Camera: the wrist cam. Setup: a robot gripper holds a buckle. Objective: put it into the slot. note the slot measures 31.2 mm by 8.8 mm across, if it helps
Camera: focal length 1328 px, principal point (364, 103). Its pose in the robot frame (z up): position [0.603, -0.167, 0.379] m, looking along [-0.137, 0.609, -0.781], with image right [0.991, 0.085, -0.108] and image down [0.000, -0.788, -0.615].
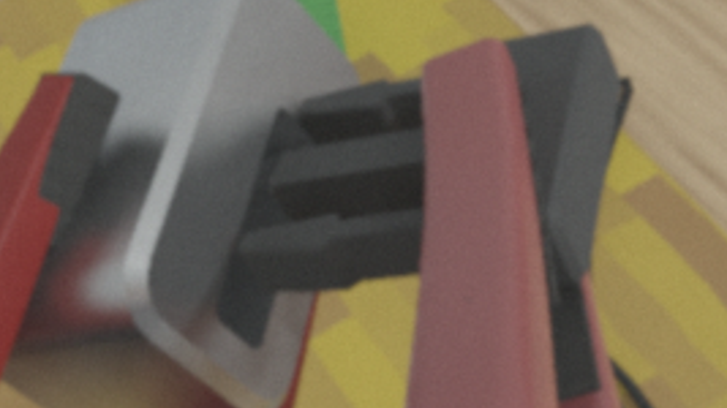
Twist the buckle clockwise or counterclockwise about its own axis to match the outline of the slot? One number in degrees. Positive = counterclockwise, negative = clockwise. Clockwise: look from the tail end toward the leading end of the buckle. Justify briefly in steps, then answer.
Across its leading end, its midline runs from (272, 169) to (300, 213)
Matched to the slot, that would run from (271, 173) to (301, 209)
So it's rolled about 10° clockwise
Final answer: 10

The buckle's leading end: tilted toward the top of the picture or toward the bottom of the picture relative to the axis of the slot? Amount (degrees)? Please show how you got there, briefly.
Leading end at (286, 191)
30 mm back along its center line: (513, 156)
If it were straight, that would be at (499, 142)
The difference has a component of 16.3 px toward the bottom of the picture
At about 9.0 px/mm, that's 16.3 / 9.0 = 1.8 mm
Its tail end leans asin(1.8 / 30) = 3° that way, so its leading end points toward the top of the picture
Final answer: 3° up

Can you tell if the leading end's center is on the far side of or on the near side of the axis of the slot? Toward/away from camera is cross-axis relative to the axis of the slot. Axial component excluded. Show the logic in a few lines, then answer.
Leading end at (286, 191), slot at (269, 223)
Gap along the axis ≈ 1.1 mm
Pushed straight in, it lands at (279, 193)
Its miss has a component of 15.9 px to the far side
Scale that way ≈ 5.0 px/mm
Offset = 15.9 / 5.0 = 3.2 mm
Final answer: Far side

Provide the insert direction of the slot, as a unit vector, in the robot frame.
[-0.88, 0.09, -0.47]

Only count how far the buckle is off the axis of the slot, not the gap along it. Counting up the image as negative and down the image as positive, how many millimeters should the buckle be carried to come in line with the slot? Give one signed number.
+3.3 mm

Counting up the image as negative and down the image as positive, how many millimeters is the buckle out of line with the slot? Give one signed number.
-3.3 mm

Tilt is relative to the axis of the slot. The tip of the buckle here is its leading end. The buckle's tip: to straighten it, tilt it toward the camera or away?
Away, by 6°.

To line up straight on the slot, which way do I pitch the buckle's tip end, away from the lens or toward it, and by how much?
Away from the lens, 6°

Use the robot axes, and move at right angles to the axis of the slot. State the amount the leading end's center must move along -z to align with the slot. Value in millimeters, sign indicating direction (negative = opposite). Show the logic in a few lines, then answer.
Move toward the bottom of the picture ≈ 3.3 mm, along [0.22, -0.79, -0.57]
Move to the far side ≈ -3.2 mm, along [0.42, 0.61, -0.67]
z: 3.3 × -0.57 + -3.2 × -0.67 = 0.3 mm
Final answer: -0.3

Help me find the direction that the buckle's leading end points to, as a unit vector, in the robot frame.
[-0.93, 0.07, -0.36]

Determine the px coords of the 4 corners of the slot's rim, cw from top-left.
(278, 102), (318, 143), (259, 355), (213, 317)

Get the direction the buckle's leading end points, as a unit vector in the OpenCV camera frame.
[-0.88, 0.16, 0.45]

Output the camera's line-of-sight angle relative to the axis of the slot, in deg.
52
